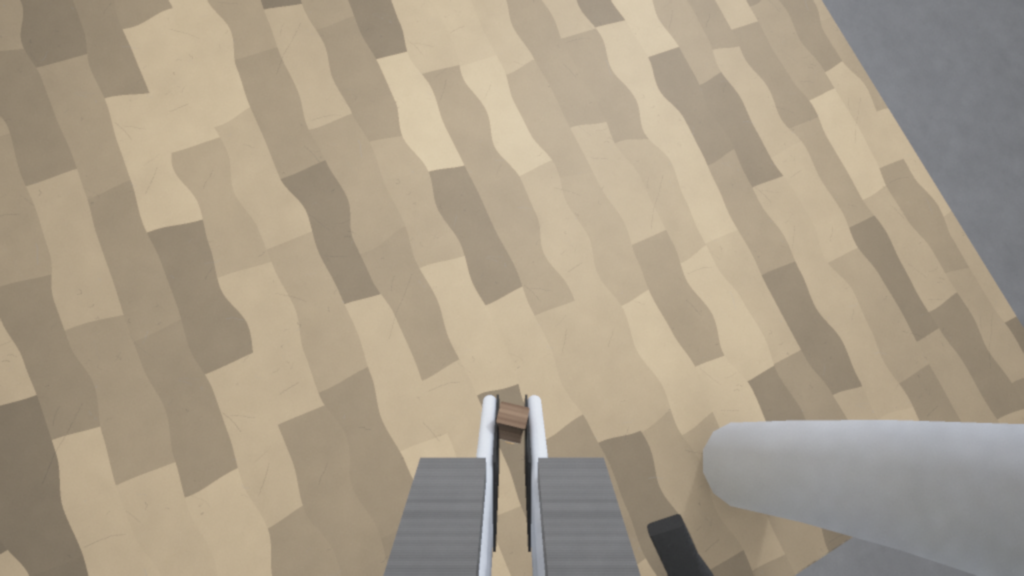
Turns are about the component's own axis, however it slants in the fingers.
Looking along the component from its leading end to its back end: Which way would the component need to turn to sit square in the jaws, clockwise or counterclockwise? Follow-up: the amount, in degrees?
13° clockwise
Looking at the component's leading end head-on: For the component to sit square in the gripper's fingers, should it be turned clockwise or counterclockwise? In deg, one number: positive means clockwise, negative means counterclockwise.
13
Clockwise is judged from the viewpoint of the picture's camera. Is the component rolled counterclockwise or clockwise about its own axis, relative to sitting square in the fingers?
Clockwise
